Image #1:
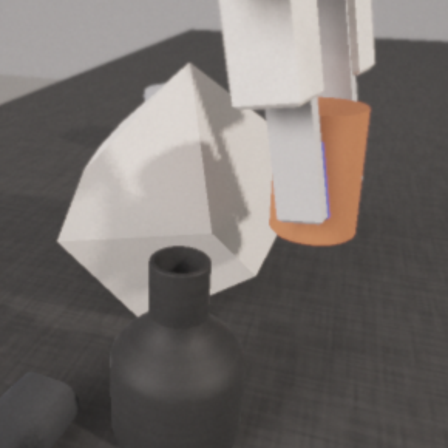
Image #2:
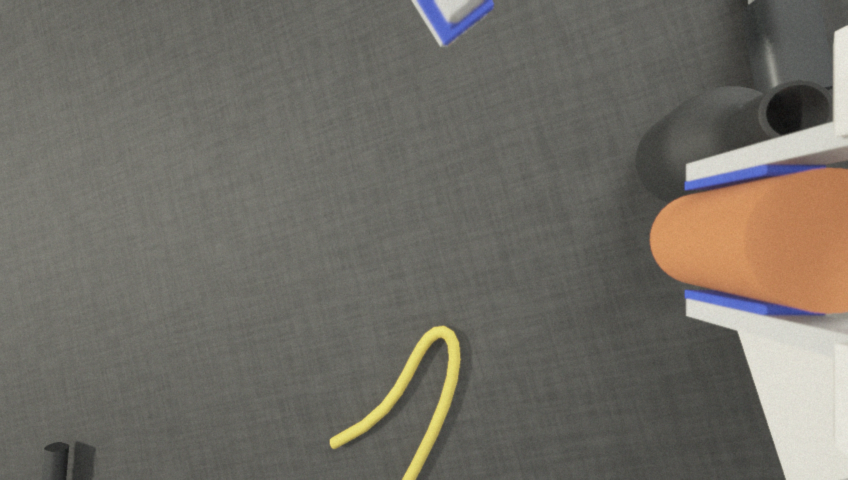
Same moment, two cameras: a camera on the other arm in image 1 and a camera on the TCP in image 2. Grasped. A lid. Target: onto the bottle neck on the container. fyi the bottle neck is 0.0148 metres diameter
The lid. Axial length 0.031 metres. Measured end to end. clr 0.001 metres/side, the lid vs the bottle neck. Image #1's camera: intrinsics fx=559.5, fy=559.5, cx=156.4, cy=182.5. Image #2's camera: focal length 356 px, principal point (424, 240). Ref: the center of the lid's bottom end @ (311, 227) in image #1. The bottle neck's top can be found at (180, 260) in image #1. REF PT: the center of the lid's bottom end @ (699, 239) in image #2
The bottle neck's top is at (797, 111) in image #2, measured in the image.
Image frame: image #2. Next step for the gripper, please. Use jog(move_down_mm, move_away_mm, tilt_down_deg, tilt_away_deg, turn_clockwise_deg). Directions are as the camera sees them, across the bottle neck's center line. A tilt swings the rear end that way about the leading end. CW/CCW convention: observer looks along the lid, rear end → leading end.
jog(-22.8, 27.6, -1, -2, 0)
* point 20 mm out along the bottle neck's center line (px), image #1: (182, 180)
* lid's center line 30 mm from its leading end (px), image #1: (321, 111)
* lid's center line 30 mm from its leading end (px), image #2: (818, 240)
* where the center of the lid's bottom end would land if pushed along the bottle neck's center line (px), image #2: (692, 239)
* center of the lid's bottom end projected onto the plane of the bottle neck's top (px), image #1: (309, 237)

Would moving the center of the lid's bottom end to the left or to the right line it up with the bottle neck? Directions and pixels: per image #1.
left
